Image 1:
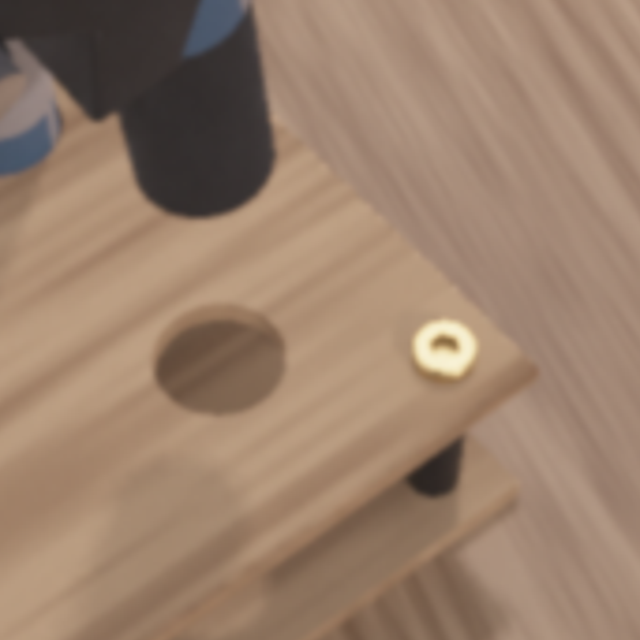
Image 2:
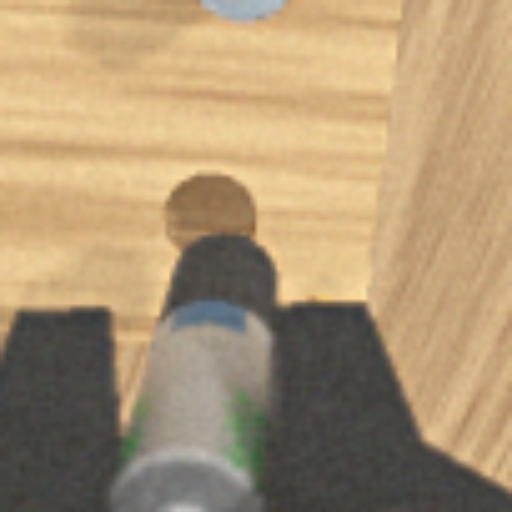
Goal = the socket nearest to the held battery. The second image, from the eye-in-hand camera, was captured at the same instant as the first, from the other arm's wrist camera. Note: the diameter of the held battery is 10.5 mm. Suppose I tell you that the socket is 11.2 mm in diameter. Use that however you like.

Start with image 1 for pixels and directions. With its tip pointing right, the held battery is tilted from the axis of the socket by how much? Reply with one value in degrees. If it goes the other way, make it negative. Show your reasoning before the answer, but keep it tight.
Tip at (204, 162)
10 mm back along its center line: (186, 76)
If it were straight, that would be at (197, 68)
The difference has a component of 11.3 px left
At about 14.75 px/mm, that's 11.3 / 14.75 = 0.8 mm
Its tail end leans asin(0.8 / 10) = 5° that way, so its tip points right
Answer: 5

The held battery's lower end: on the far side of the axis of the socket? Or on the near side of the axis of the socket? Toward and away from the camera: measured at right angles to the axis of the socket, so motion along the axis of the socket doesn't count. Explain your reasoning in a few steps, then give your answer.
Image 1: tip at (204, 162), socket at (219, 358)
Image 2: tip at (225, 281), socket at (210, 218)
Let g be the gap along the axis, d the offset away from image 1's camera, and s the offset to the right in image 1
s ≈ 0.1 mm
In image 1 it looks 14.3 mm out along the axis: 0.56 g + 0.83 d = 14.3
In image 2 it looks 6.3 mm out along the axis: 0.3 g - 0.7 d + 0.64 s = 6.3
Solving: g = 23.7 mm, d = 1.2 mm
Answer: Far side

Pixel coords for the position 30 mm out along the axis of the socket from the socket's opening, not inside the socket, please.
(199, 119)

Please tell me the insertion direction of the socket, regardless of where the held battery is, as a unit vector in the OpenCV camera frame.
[0.04, 0.51, 0.86]

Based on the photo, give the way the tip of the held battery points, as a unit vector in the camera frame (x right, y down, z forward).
[0.11, 0.45, 0.89]

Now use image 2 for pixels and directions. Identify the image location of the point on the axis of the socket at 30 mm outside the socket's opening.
(217, 315)

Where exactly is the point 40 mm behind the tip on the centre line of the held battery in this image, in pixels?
(189, 491)

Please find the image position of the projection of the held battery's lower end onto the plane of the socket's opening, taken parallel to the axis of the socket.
(218, 209)

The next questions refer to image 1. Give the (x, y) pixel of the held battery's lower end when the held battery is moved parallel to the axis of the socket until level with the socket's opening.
(219, 345)

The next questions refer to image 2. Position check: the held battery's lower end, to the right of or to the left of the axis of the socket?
Right
